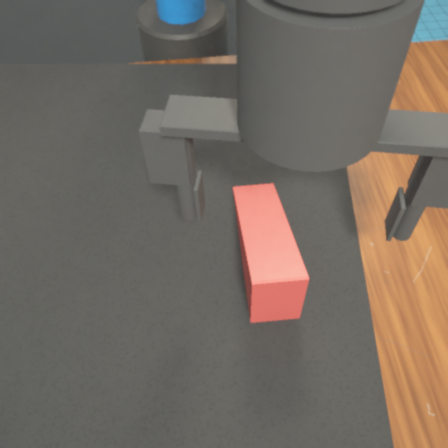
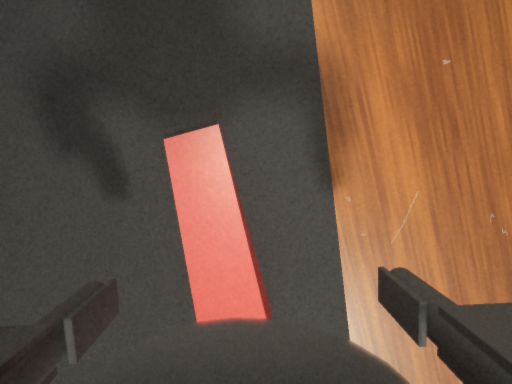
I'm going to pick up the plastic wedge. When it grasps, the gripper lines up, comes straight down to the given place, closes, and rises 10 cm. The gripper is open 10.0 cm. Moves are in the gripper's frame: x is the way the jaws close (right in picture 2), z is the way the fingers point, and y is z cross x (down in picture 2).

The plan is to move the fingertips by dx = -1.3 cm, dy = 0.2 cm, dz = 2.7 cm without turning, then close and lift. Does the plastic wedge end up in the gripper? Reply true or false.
true

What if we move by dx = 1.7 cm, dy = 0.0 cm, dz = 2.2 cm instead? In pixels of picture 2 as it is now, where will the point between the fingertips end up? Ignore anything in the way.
(285, 266)

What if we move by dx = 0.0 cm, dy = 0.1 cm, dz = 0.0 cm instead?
(248, 291)

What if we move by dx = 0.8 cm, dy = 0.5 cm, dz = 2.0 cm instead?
(266, 280)

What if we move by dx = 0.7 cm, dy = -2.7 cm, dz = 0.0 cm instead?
(263, 218)

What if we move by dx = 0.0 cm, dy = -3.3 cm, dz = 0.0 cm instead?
(244, 205)

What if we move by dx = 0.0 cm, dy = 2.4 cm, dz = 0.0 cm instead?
(251, 347)
